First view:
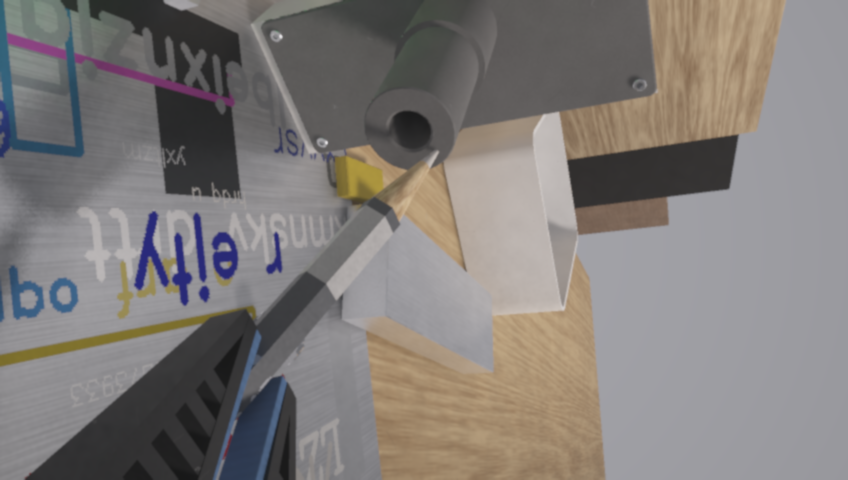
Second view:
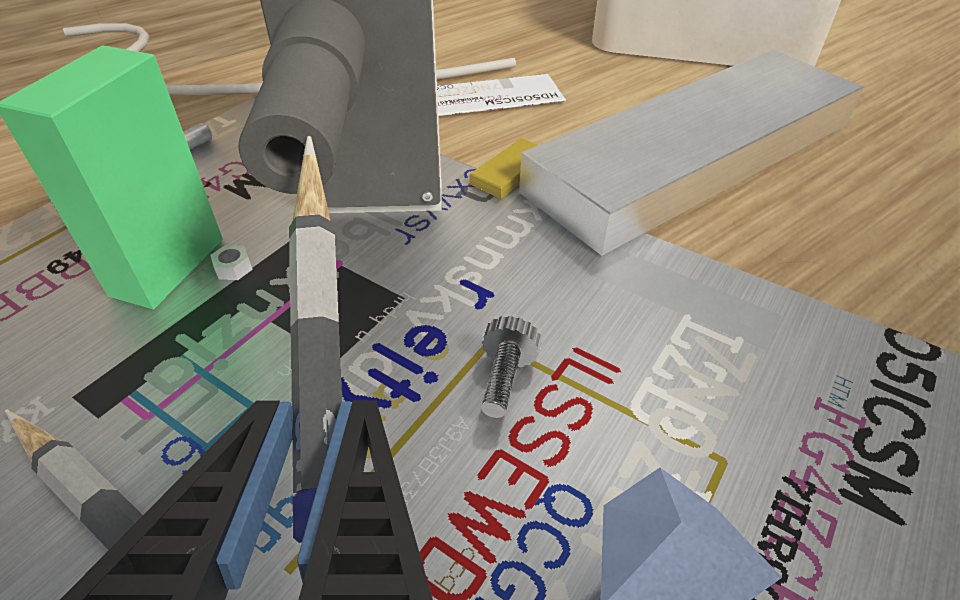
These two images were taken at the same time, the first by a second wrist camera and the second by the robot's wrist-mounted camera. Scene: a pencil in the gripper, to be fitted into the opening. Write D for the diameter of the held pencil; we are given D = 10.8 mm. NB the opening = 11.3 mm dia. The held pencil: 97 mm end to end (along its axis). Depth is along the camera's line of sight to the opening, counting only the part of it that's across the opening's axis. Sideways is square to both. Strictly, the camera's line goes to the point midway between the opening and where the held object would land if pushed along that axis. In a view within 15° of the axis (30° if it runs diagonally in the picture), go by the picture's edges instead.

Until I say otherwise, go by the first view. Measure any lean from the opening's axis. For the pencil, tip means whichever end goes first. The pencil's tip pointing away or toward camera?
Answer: toward
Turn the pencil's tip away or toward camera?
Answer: away
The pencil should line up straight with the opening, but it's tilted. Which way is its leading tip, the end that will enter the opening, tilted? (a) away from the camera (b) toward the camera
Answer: b
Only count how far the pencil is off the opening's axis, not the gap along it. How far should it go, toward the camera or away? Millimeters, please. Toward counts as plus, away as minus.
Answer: +2.0 mm
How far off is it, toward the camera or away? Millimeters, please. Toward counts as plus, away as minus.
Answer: -2.0 mm
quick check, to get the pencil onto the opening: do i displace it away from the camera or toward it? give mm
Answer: toward the camera, 2.0 mm
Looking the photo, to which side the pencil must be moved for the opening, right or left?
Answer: Left
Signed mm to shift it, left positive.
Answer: 8.6 mm
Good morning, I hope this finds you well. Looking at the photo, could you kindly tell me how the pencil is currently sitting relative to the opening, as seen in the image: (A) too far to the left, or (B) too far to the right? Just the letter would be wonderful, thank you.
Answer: B
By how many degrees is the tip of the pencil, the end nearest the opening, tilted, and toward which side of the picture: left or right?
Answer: 16° to the right
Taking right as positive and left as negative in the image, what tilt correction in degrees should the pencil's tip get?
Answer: -16°
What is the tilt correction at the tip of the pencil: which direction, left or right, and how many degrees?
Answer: Left, 16°
